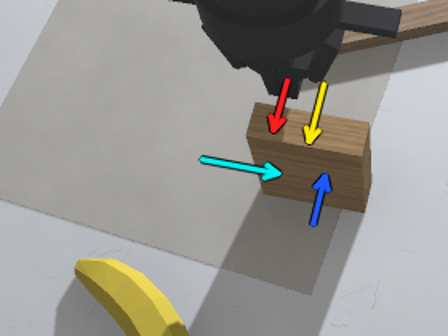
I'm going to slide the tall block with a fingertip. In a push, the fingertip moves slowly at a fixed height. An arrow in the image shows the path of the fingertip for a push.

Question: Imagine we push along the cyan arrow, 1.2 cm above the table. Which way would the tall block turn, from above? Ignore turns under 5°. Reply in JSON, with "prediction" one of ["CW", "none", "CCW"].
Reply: {"prediction": "none"}
